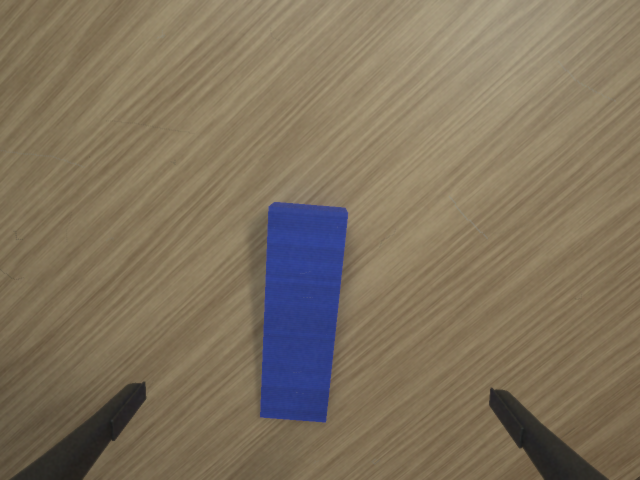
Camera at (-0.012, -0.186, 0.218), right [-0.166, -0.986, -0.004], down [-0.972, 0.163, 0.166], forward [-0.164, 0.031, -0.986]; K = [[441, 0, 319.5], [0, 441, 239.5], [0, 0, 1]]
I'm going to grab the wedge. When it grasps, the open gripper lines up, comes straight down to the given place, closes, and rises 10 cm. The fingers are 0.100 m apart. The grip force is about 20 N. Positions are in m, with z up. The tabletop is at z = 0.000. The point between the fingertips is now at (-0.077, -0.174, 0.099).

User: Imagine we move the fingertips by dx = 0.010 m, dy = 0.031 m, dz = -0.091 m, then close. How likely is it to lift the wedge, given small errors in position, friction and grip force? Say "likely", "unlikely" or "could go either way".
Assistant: likely

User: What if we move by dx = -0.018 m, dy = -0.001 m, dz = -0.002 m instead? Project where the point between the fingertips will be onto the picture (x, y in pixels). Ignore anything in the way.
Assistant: (331, 444)

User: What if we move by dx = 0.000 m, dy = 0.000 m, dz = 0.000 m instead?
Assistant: (317, 393)
